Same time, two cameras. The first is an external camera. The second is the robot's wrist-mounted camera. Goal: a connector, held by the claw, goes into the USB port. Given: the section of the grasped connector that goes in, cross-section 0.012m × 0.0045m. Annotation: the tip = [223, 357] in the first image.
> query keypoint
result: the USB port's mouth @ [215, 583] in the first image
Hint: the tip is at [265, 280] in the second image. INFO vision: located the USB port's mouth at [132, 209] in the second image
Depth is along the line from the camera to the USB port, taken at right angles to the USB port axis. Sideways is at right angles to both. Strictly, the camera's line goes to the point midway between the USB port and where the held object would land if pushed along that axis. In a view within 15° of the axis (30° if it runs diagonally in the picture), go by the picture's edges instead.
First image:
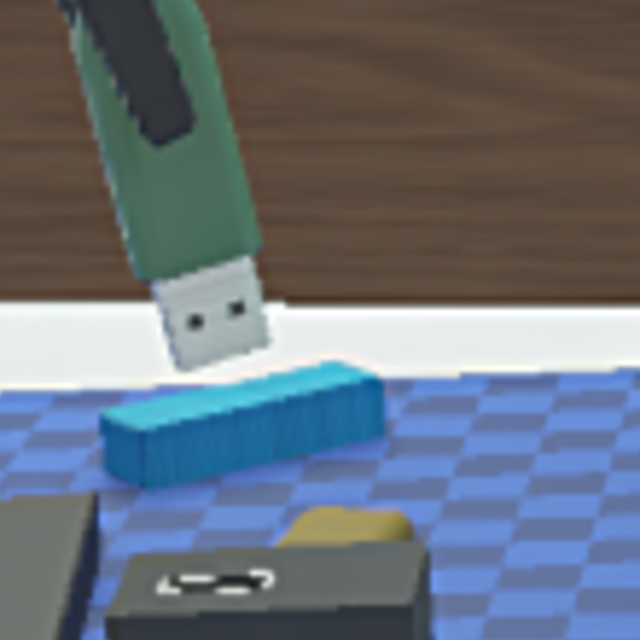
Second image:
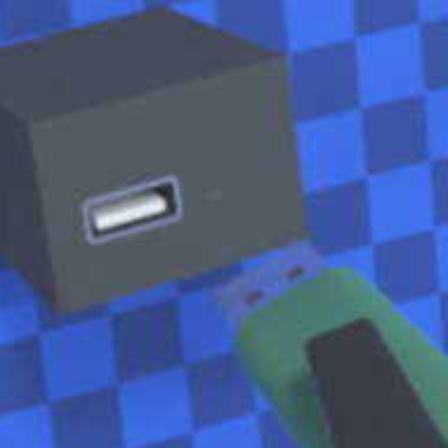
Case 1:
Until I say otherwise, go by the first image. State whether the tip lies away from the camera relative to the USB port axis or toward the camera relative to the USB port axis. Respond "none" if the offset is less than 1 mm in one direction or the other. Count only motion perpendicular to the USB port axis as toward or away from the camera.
none

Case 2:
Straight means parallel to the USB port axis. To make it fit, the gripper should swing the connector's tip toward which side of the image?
Left

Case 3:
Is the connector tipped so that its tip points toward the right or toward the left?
Its tip points toward the right.
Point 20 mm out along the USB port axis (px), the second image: [205, 263]

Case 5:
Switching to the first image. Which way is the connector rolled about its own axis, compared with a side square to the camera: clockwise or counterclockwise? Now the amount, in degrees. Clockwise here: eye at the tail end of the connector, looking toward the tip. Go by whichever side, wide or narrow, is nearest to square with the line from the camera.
Can't tell exactly from this view: somewhere between 4° counterclockwise and 32° counterclockwise. I'd look again from closer, or from another side.
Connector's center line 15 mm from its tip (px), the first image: [192, 239]
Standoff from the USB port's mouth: 28.2 mm

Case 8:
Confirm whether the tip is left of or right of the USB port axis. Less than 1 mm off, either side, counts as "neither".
Right

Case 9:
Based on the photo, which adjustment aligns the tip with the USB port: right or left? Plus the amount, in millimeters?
3.1 mm left
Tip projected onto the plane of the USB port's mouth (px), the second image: [154, 202]
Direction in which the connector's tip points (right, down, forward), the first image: [0.25, 0.95, 0.17]
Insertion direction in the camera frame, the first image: [0.07, 0.98, 0.19]
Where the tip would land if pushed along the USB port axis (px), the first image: [241, 582]

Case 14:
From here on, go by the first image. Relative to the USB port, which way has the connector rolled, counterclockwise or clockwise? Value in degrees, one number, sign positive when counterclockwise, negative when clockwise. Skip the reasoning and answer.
20
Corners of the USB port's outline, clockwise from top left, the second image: [86, 204], [173, 180], [178, 215], [91, 240]
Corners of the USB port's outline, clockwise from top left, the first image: [167, 579], [268, 575], [264, 587], [162, 591]
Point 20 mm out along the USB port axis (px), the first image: [203, 424]
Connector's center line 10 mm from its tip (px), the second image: [298, 318]

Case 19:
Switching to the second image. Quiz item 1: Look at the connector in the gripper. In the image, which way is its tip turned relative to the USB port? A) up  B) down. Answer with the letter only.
A

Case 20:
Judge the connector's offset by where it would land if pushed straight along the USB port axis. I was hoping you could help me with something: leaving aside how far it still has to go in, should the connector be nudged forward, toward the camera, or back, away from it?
forward

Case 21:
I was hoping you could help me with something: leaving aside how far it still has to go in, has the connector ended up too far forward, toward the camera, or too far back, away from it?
back
